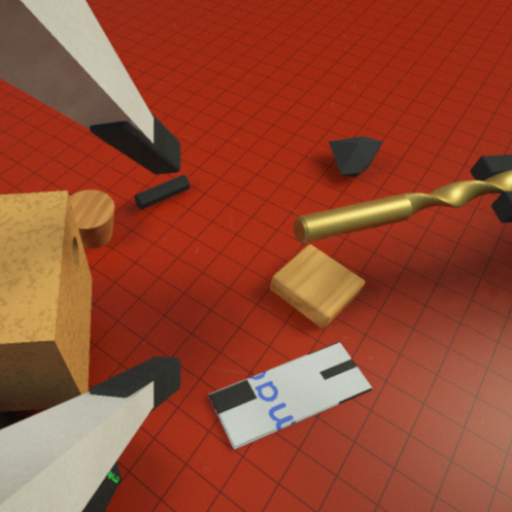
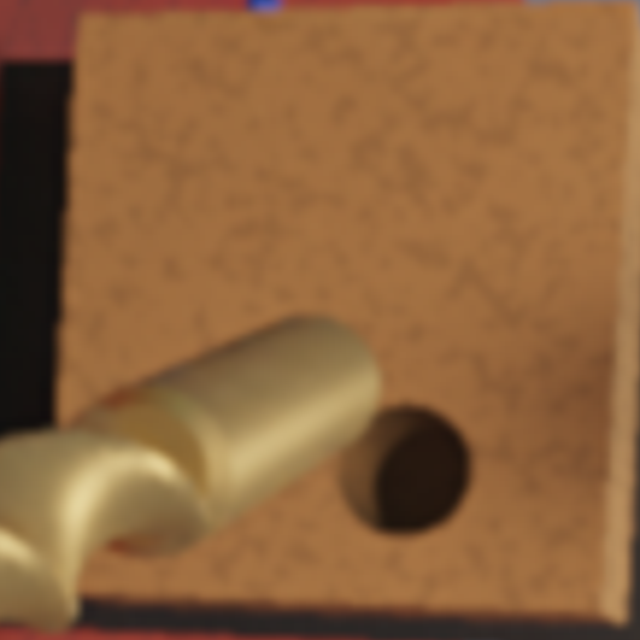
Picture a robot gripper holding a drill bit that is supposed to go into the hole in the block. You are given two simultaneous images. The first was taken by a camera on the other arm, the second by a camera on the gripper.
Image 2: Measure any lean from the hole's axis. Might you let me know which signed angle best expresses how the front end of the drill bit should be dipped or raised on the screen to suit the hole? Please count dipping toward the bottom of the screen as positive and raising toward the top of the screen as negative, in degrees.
+13.0°

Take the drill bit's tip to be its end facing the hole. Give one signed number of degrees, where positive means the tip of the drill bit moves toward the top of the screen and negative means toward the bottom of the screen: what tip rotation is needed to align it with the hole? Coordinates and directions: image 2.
-13.0

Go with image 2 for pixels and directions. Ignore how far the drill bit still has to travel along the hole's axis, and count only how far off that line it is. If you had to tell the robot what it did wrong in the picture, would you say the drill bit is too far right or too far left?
I'd say it's too far right.

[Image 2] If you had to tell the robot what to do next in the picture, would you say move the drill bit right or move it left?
I'd say move it left.

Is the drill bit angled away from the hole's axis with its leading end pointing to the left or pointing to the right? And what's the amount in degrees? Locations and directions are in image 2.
right, 3.4 degrees

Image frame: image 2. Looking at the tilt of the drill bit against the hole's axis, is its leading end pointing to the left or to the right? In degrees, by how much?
right, 3.4 degrees

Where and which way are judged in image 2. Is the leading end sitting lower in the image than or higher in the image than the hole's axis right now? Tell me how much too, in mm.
lower, 0.7 mm
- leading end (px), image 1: [299, 230]
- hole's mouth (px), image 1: [76, 254]
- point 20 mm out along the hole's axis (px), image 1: [133, 250]
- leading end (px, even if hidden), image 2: [310, 383]
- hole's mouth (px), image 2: [404, 470]
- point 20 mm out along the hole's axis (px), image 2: [372, 451]
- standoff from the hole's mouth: 77.1 mm
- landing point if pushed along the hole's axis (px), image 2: [451, 476]
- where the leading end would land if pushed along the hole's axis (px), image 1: [73, 245]

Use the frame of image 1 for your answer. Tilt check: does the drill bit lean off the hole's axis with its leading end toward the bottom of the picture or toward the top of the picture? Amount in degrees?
down, 8.4 degrees
